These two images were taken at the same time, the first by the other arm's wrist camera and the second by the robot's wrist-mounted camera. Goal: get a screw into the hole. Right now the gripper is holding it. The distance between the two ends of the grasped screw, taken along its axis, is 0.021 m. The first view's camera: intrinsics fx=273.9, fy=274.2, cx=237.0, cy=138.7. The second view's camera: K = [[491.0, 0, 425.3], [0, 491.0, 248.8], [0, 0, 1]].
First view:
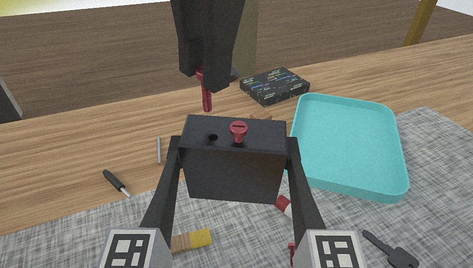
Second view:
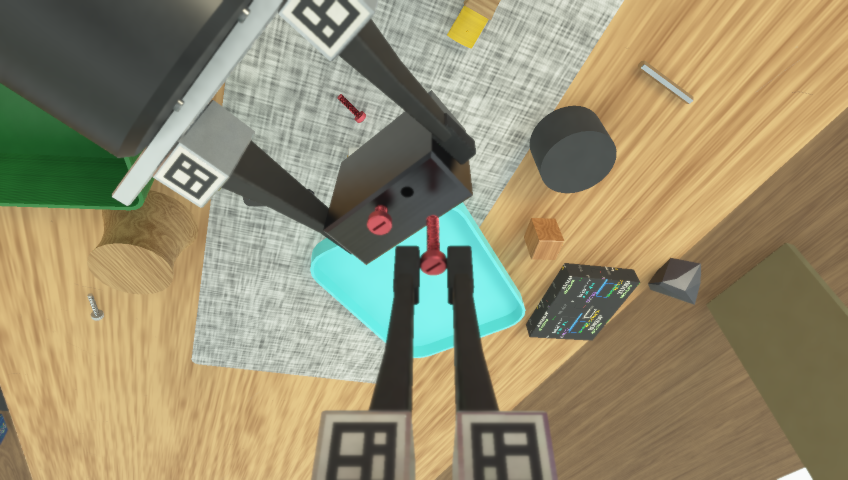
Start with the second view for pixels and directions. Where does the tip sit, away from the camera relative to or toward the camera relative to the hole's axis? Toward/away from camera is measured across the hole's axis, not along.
Away
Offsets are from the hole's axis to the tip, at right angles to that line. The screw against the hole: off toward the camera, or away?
away
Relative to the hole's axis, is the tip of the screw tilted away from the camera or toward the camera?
Toward
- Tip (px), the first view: [207, 109]
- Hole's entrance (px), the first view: [213, 137]
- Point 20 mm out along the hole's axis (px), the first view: [210, 103]
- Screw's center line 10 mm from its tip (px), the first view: [206, 91]
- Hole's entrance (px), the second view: [407, 192]
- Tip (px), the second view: [432, 219]
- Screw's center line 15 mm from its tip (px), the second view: [433, 253]
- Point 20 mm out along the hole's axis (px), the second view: [404, 231]
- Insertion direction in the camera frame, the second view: [0.01, -0.65, 0.76]
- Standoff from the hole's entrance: 0.85 cm
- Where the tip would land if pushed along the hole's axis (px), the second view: [432, 203]
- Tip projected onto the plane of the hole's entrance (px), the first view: [208, 123]
